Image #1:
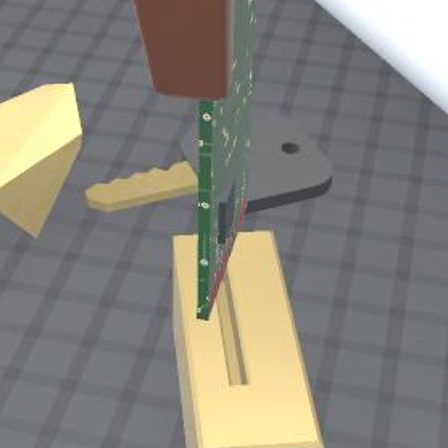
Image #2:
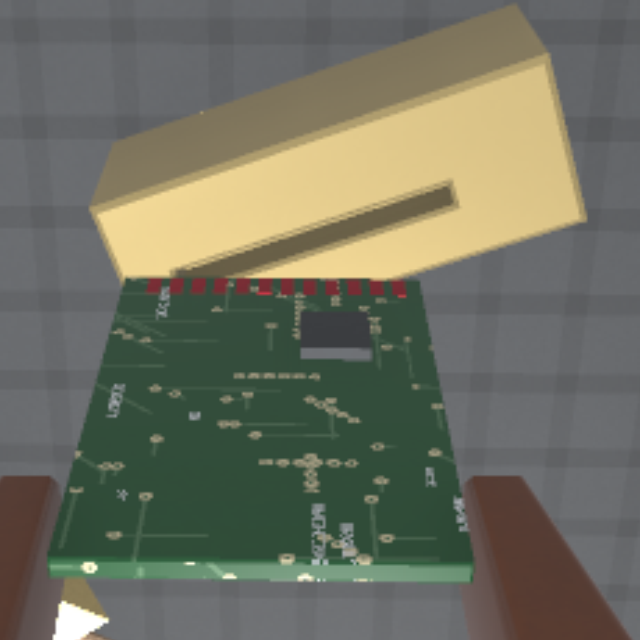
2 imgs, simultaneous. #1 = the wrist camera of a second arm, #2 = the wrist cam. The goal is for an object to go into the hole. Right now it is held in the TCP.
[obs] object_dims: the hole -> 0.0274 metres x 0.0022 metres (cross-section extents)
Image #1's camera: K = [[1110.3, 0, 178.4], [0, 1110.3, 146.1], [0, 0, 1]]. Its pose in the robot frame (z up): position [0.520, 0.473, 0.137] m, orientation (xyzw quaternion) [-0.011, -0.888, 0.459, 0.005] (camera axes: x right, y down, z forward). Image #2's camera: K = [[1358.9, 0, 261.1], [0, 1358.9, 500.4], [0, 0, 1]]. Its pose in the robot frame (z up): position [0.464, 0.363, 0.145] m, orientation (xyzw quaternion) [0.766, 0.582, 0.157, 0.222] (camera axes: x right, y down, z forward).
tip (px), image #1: [223, 259]
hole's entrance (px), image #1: [228, 313]
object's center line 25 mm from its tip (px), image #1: [227, 118]
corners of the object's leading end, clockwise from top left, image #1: [237, 204], [247, 205], [208, 321], [196, 319]
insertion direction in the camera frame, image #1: [0.00, 0.82, 0.58]
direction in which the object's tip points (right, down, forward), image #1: [0.00, 0.82, 0.57]
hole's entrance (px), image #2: [312, 239]
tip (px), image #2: [272, 285]
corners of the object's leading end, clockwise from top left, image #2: [125, 275], [419, 278], [417, 294], [126, 292]
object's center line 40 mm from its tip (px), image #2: [262, 518]
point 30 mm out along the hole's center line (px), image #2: [317, 380]
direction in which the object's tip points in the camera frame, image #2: [0.02, -0.52, 0.85]
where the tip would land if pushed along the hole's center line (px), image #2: [272, 256]
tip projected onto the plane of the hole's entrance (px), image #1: [222, 294]

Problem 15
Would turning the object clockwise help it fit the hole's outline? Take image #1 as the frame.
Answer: No.

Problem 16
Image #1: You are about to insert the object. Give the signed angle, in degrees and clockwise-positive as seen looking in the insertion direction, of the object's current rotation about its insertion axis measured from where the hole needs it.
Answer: +19°

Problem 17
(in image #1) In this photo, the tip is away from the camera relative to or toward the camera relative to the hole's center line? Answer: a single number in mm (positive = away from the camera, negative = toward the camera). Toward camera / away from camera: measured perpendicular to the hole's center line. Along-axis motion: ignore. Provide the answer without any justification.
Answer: +4.0

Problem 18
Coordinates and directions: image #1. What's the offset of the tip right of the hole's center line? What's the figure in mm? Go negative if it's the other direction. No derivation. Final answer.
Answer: -1.0

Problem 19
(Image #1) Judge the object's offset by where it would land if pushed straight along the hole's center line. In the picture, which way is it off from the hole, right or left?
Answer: left

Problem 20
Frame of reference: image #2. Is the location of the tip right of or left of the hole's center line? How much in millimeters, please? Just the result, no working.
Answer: left, 3.8 mm

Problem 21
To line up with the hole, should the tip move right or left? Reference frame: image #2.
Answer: right
